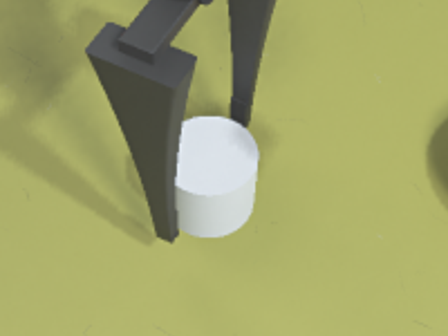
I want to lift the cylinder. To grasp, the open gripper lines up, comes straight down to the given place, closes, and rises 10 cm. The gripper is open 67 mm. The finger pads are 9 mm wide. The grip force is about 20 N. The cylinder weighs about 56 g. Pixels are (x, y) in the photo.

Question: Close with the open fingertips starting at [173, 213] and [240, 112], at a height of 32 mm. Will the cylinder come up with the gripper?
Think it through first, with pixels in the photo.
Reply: Way in: clear.
The fingers overlap it by 5 mm from their tips.
Width at the pads: 45 mm
Once gripped, the pads press on it head-on.
Weight: about 56 g
Center of mass: [209, 177], 1 mm horizontally from the middle of where it's gripped
The pads can hold that.
Answer: Yes
